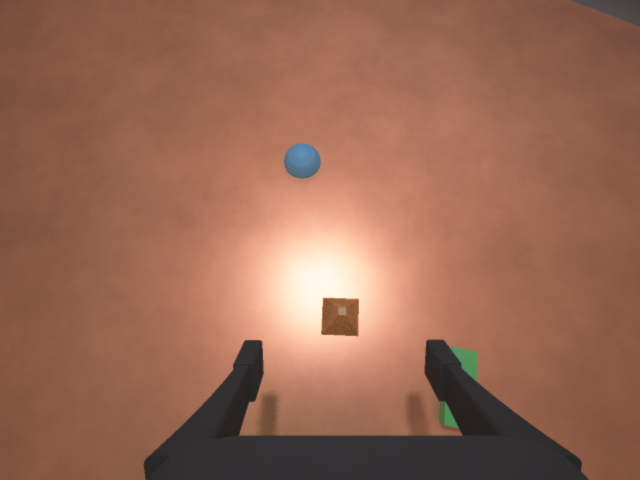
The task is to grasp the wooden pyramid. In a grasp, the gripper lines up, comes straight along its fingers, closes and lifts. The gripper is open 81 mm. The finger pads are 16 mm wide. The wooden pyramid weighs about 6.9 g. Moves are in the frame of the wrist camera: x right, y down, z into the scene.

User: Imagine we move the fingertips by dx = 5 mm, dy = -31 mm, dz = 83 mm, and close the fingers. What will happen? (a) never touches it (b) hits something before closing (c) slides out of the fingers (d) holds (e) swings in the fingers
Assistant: a

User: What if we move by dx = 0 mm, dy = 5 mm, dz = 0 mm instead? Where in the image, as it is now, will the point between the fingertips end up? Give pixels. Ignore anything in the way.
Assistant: (343, 367)

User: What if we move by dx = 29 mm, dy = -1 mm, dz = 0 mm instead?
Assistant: (402, 356)

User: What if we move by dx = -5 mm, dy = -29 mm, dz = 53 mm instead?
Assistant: (329, 285)

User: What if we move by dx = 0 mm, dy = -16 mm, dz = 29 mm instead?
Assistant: (340, 313)
